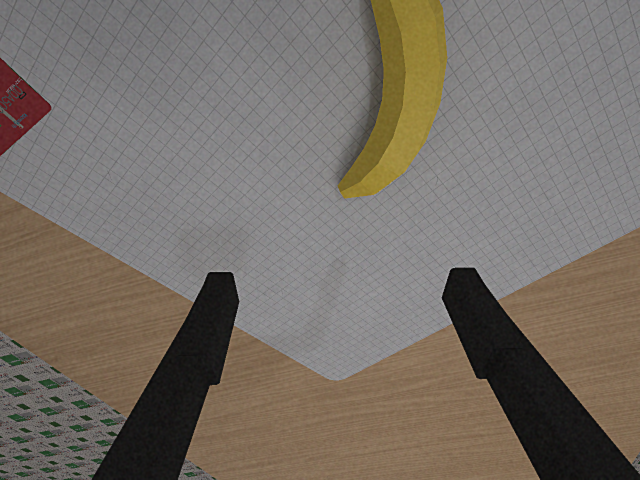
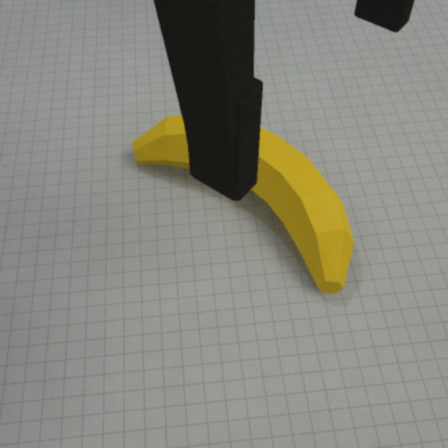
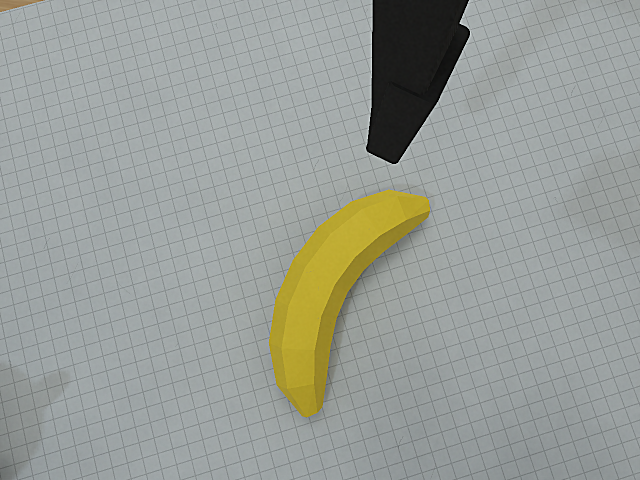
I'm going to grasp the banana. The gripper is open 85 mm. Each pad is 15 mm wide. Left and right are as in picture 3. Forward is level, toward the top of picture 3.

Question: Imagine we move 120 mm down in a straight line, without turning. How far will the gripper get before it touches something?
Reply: About 96 mm
